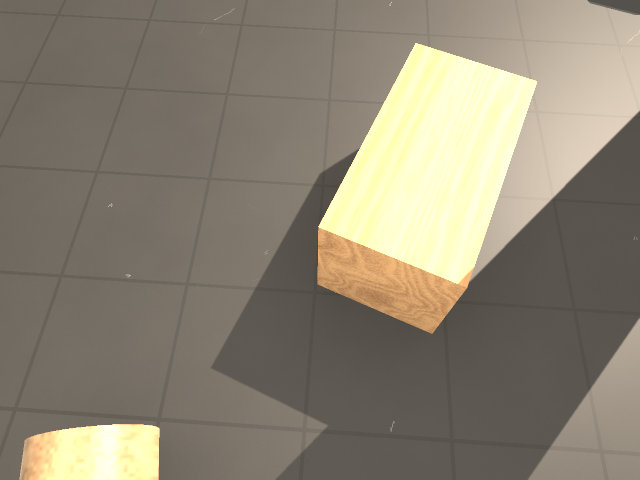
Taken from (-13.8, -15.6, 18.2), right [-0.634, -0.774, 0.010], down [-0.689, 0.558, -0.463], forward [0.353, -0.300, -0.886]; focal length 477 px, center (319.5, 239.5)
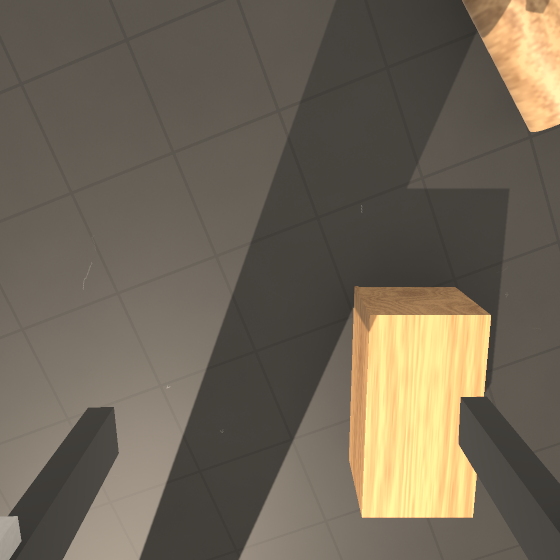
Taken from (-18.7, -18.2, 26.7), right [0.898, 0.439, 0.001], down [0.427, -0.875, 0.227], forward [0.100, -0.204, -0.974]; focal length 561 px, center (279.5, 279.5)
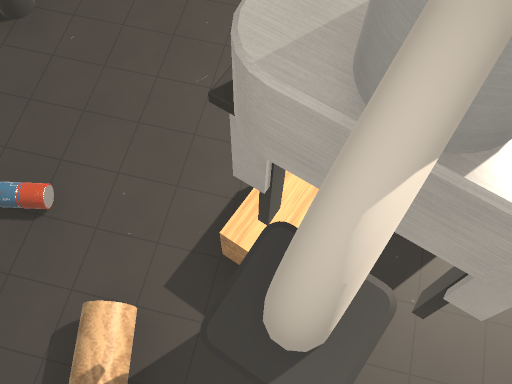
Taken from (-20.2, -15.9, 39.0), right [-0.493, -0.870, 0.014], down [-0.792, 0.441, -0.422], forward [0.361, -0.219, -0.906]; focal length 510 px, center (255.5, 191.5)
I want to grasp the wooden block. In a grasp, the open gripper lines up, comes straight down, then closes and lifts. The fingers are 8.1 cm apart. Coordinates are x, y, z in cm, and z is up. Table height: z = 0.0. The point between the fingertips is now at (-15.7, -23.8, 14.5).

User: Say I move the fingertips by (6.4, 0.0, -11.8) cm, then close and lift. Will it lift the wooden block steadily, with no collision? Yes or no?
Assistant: Yes
